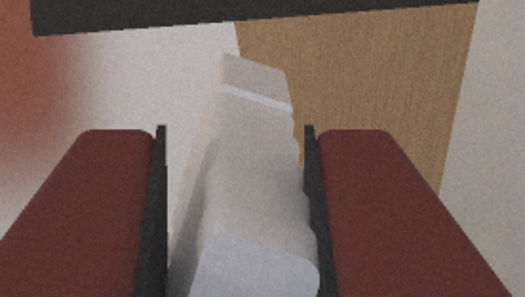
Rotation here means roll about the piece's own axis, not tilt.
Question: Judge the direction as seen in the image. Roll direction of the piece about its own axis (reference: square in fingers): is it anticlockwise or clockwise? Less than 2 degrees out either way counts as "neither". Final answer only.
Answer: clockwise

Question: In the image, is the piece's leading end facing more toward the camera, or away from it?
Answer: away

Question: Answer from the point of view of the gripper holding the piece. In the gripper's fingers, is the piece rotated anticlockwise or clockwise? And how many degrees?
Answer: clockwise, 18 degrees
